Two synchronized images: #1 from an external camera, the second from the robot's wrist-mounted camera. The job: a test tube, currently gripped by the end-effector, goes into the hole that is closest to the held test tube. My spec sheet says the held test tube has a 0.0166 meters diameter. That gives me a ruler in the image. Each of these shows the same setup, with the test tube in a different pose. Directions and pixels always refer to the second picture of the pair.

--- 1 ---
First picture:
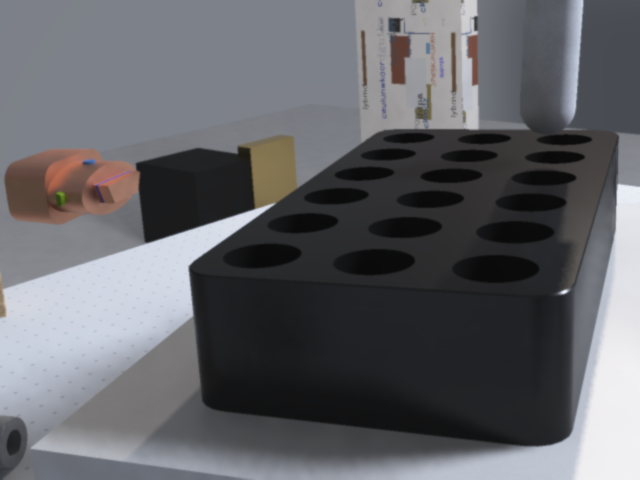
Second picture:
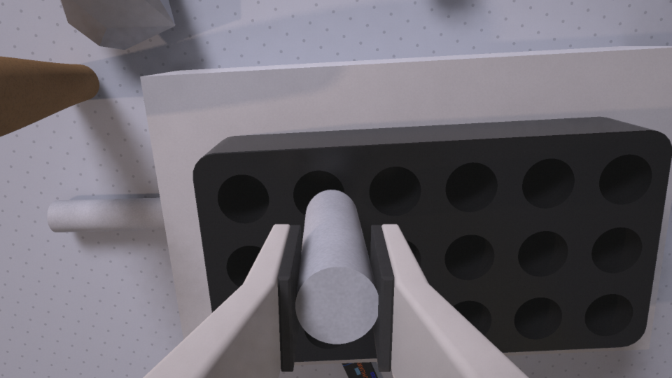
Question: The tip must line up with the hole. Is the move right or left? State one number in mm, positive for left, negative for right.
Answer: 4
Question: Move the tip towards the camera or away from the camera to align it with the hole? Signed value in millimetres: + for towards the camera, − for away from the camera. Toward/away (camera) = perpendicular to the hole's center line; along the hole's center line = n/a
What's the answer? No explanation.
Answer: 2
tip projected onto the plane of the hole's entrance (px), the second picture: (331, 201)
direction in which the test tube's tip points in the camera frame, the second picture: [-0.03, -0.23, 0.97]

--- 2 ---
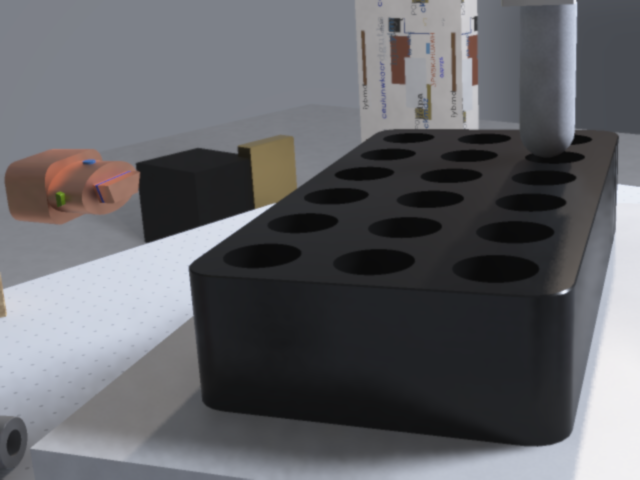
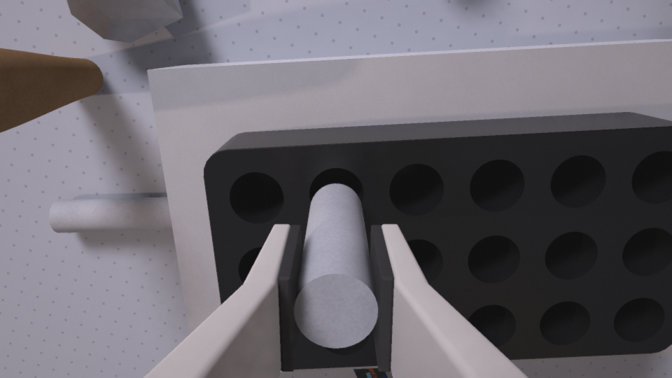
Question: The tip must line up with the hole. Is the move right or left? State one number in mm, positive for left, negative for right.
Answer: 0
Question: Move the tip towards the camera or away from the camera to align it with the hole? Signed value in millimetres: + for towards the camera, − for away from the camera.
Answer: 3
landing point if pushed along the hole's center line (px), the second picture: (336, 201)
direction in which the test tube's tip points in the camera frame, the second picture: [0.00, -0.29, 0.96]

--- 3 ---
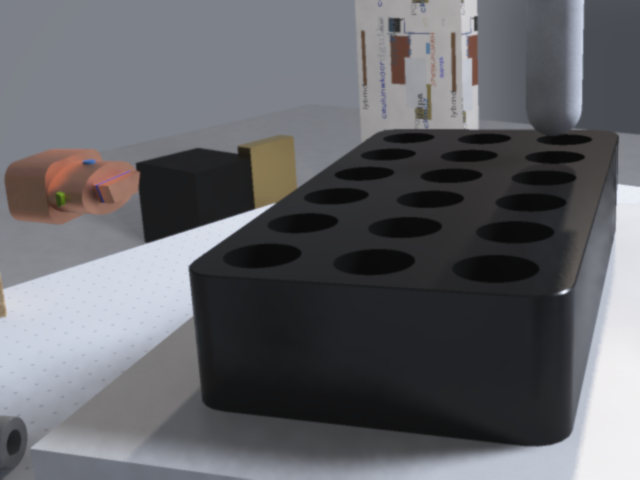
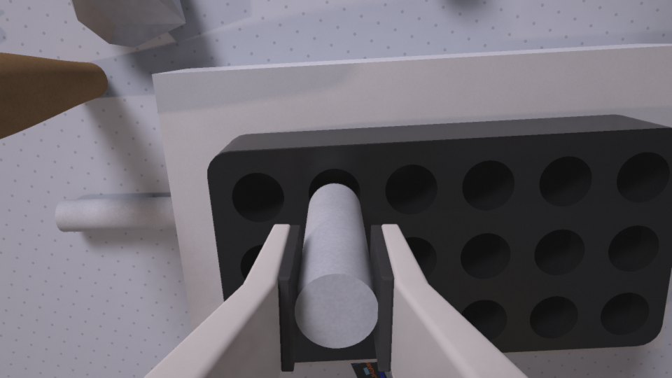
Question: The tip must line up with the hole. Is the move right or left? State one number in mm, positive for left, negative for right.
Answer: 0
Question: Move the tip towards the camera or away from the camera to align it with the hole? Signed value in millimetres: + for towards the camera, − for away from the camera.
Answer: 1
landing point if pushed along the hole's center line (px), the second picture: (334, 195)
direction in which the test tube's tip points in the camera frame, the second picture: [-0.01, -0.29, 0.96]

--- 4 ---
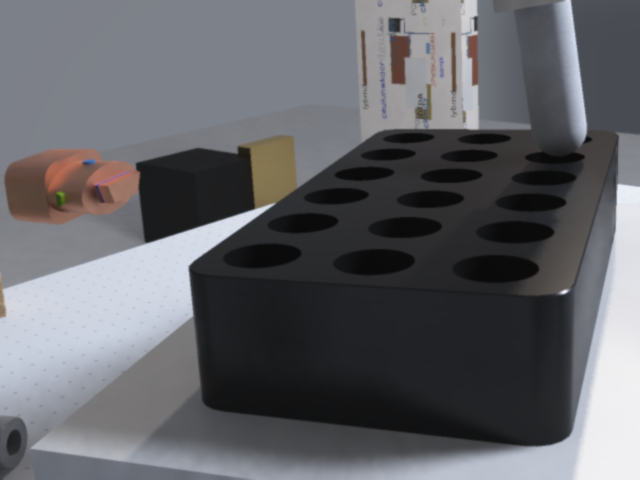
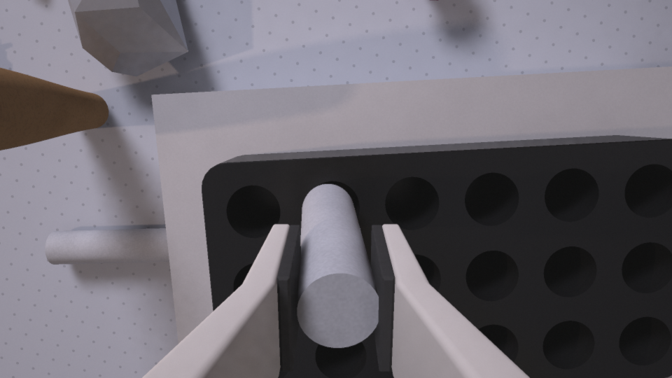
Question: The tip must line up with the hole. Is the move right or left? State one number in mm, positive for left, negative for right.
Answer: -2
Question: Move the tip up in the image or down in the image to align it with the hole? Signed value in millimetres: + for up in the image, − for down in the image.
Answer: -2
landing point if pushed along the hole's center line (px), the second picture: (327, 201)
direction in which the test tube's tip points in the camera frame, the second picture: [-0.05, -0.28, 0.96]

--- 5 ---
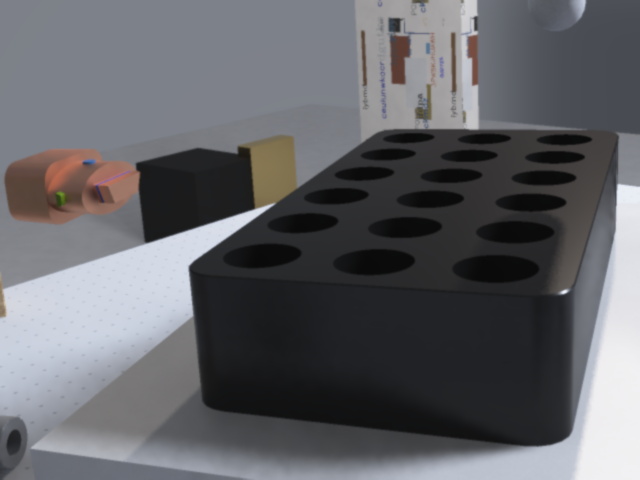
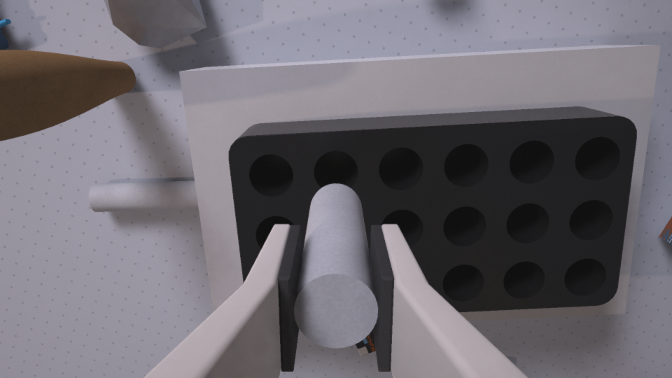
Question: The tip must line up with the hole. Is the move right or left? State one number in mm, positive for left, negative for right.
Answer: 0
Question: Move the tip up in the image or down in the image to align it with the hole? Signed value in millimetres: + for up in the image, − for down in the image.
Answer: 0
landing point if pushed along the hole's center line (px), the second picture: (336, 172)
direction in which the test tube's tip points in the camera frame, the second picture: [0.00, -0.29, 0.96]
